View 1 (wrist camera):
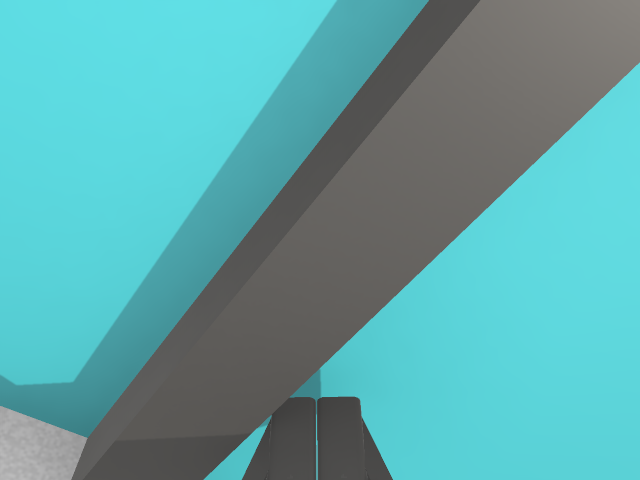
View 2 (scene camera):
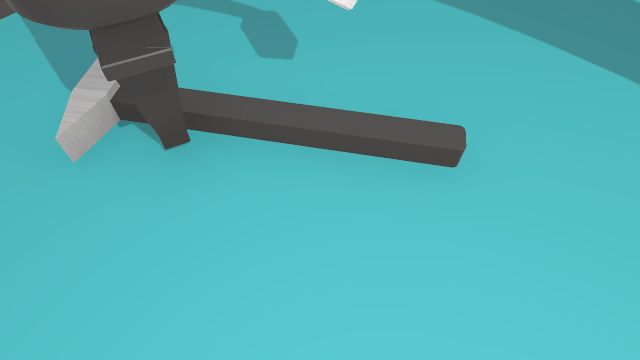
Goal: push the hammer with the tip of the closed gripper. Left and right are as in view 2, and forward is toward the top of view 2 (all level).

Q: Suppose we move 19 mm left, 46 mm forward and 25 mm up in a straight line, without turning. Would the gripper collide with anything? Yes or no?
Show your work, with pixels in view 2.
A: Path of the gripper's tip: (174, 136) to (145, 46)
Height above the table: 8 mm to 33 mm
After 1 mm, a finger hits the hammer at (178, 110).
Answer: Yes
